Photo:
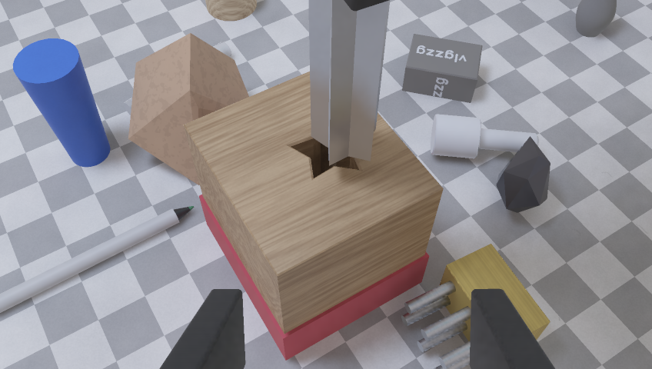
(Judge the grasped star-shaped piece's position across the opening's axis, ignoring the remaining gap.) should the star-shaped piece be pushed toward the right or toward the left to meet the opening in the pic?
toward the left
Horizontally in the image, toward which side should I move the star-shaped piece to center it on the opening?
The left.
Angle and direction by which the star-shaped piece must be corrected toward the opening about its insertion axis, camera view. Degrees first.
5.0° counterclockwise
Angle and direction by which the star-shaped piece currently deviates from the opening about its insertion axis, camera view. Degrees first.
5.0° clockwise
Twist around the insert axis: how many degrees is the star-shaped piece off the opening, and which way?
5.0°, clockwise
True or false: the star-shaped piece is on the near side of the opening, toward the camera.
True
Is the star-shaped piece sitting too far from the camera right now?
No
